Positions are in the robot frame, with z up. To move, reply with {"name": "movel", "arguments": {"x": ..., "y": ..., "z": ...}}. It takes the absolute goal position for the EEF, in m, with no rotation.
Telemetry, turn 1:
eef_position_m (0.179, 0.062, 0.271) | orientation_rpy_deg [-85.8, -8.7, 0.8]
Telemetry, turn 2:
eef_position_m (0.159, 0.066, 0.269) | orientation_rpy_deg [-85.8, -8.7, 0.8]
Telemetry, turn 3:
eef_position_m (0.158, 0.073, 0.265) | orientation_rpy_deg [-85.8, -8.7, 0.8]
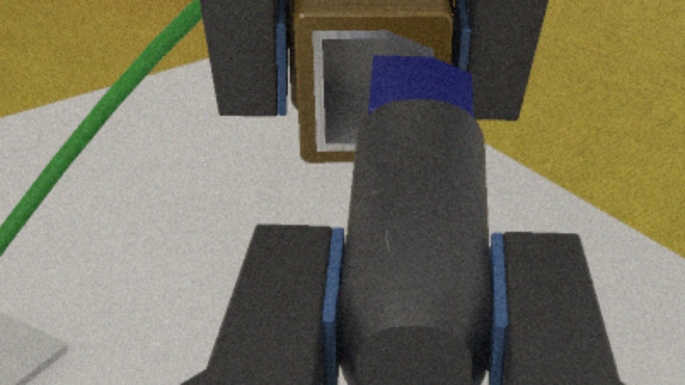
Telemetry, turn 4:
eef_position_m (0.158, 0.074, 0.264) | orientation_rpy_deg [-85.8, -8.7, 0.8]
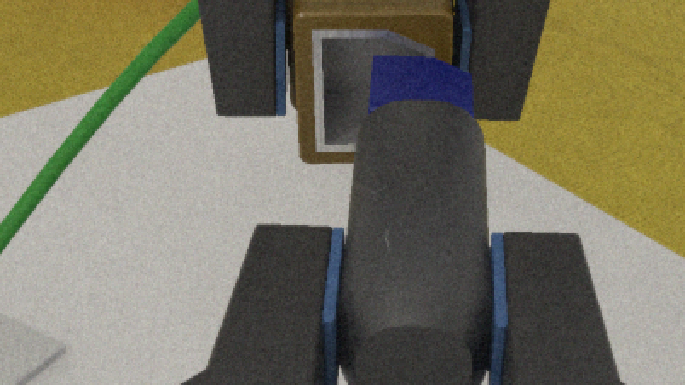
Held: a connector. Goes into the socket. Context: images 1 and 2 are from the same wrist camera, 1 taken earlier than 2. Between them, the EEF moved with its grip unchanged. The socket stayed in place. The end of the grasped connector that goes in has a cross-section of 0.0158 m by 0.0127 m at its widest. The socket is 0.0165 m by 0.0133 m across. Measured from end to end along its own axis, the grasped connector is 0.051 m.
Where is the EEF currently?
(0.158, 0.074, 0.264)
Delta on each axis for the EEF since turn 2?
(-0.001, 0.008, -0.005)
